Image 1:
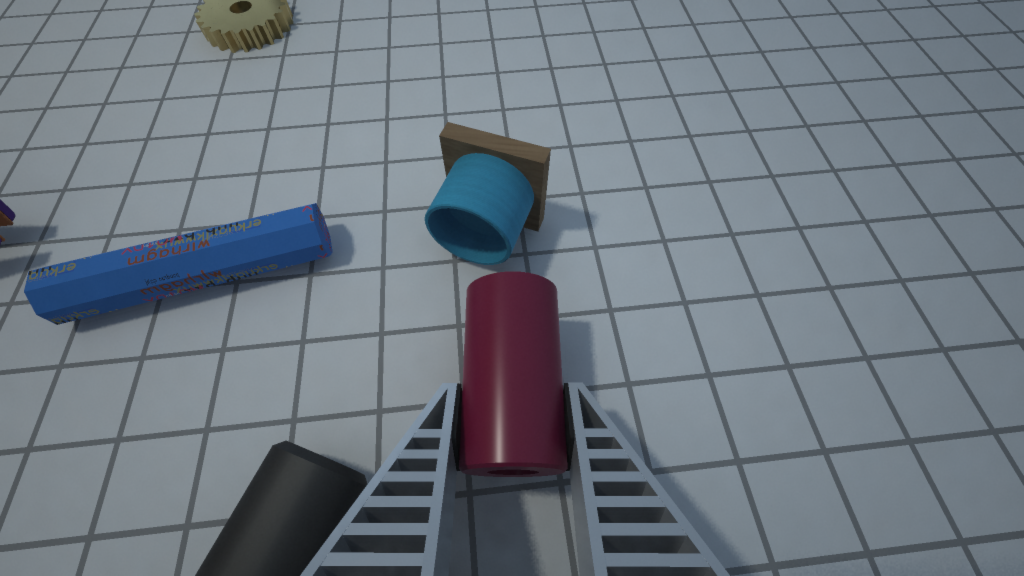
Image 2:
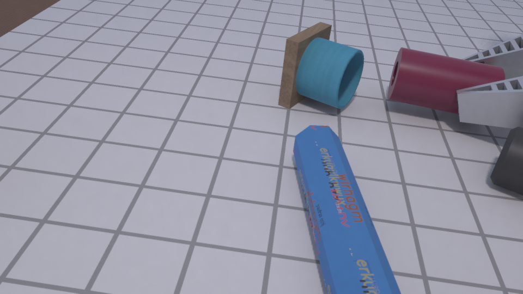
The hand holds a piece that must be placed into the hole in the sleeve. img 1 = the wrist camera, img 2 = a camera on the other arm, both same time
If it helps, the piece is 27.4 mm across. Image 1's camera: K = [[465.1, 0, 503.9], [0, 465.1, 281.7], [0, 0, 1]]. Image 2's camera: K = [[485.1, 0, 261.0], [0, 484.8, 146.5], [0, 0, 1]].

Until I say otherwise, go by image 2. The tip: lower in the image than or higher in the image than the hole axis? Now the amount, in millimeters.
Higher, 9.7 mm
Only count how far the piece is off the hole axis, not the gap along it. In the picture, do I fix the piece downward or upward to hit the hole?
Fix it downward in the picture.
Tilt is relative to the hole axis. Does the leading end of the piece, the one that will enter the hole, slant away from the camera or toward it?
toward
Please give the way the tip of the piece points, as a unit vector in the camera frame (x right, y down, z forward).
[-0.97, -0.22, 0.11]
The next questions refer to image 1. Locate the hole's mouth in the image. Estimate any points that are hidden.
(467, 237)
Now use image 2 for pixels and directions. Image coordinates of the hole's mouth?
(350, 80)
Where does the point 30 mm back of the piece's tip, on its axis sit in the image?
(453, 85)
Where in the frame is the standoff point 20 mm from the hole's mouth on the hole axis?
(388, 92)
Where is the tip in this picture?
(394, 73)
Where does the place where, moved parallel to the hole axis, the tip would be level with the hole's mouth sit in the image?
(367, 65)
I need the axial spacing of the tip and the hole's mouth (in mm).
15.1 mm
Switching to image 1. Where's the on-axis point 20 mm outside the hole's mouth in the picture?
(441, 287)
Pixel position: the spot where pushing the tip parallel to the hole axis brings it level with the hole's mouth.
(528, 253)
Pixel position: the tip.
(511, 293)
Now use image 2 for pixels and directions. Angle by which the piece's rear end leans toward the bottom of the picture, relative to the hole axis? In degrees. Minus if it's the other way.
-6
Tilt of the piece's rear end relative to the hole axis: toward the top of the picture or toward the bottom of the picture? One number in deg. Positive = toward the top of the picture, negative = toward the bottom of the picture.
+6
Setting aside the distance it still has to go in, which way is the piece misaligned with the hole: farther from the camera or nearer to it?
Farther
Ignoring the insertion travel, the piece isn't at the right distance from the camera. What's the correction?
Bring it closer to the camera.
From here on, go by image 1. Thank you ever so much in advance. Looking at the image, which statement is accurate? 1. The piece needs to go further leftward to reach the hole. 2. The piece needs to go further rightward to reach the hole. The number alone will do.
1
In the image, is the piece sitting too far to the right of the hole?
Yes
